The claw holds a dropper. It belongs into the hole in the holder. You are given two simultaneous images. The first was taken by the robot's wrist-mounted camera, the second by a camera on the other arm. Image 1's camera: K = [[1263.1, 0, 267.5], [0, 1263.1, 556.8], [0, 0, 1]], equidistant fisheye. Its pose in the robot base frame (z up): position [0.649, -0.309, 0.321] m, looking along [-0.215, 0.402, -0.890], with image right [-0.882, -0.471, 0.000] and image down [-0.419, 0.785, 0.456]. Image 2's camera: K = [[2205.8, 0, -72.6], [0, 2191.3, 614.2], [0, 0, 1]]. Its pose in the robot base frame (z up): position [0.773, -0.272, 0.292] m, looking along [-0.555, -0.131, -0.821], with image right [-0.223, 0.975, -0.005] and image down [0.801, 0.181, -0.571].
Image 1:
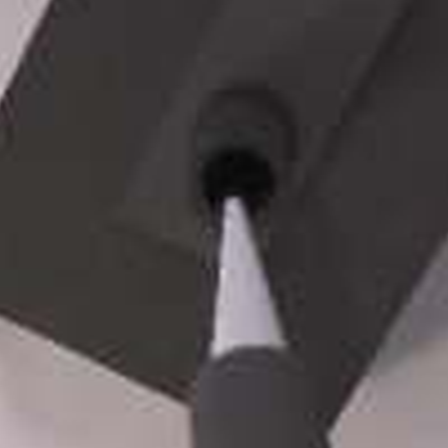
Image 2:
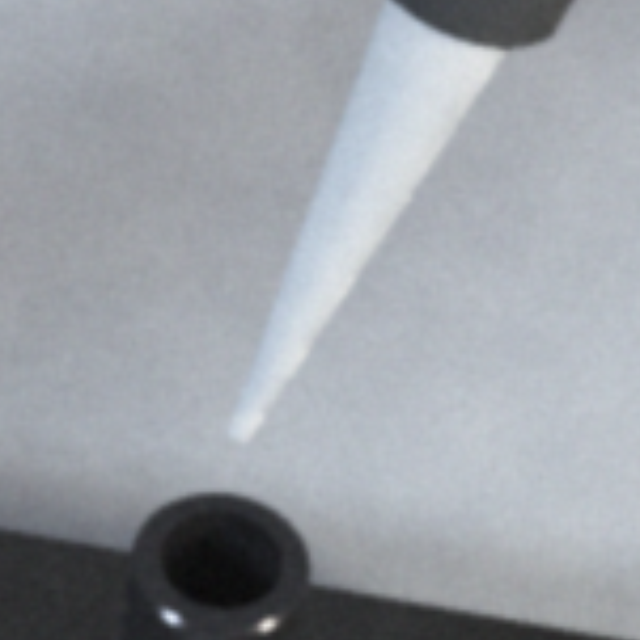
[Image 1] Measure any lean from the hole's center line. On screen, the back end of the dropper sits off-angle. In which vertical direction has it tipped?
Down

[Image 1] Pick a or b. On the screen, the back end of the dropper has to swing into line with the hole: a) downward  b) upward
b

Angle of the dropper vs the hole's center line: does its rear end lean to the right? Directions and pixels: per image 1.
Yes

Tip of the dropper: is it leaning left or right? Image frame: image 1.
Left.
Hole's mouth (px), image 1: [238, 184]
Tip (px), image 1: [233, 204]
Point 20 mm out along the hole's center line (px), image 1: [235, 207]
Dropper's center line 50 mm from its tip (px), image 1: [255, 402]
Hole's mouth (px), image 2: [221, 559]
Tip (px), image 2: [239, 433]
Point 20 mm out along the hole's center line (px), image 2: [243, 436]
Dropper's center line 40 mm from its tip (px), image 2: [415, 83]
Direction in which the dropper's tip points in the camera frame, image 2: [-0.26, 0.67, 0.70]
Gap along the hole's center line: 21.0 mm
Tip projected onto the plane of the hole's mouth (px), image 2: [216, 562]
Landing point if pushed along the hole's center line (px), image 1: [236, 180]

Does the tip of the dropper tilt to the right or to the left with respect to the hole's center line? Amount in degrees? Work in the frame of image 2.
Left, 13°
